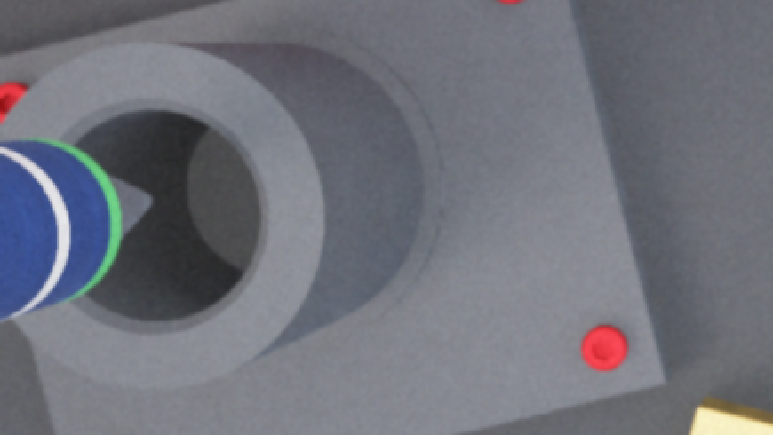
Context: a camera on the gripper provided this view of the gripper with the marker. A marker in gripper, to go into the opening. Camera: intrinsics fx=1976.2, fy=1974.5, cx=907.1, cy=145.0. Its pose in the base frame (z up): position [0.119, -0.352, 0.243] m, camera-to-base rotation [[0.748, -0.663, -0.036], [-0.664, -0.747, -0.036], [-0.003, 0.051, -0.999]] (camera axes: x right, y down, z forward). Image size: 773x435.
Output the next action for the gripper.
It's lined up and straight, so push it straight in.

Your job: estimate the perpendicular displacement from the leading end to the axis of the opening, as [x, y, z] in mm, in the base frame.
[-0.7, -1.4, 0.0]

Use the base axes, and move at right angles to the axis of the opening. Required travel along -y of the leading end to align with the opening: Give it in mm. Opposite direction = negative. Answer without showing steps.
1.4

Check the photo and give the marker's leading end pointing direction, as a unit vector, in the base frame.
[0.00, 0.00, -1.00]

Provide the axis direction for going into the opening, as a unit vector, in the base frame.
[0.00, 0.00, -1.00]

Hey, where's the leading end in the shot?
(144, 200)

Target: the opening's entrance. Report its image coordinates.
(150, 216)

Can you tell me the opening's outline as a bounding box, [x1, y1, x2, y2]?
[44, 110, 256, 322]

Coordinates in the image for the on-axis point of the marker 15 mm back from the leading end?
(73, 215)

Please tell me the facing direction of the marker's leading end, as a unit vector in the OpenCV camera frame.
[0.01, -0.05, 1.00]

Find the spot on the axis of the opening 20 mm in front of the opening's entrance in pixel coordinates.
(53, 238)

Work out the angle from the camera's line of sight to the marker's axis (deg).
22 deg

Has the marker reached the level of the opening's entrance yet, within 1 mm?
yes

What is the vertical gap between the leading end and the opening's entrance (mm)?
0.2 mm

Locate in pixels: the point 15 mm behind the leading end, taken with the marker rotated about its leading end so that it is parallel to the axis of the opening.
(73, 214)

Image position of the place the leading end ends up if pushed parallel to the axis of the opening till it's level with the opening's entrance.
(145, 200)

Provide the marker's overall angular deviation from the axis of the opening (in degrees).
0 deg
